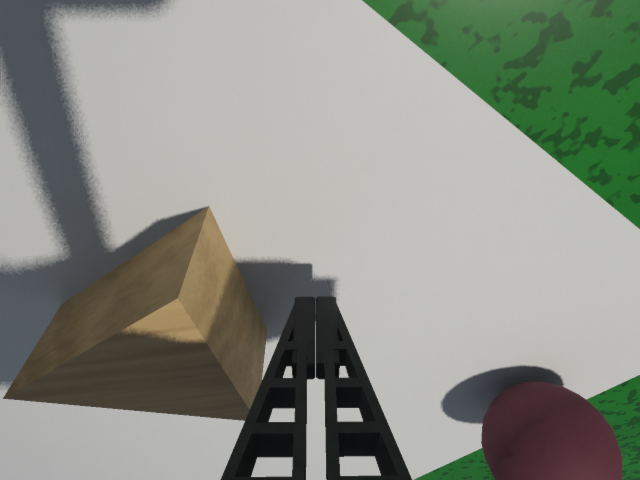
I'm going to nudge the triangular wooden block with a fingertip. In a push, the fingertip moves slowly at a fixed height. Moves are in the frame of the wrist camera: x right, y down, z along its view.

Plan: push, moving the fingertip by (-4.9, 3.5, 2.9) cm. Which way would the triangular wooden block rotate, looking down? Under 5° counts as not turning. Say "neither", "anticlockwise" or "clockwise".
clockwise

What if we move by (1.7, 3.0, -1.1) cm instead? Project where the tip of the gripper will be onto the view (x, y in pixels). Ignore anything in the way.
(369, 403)
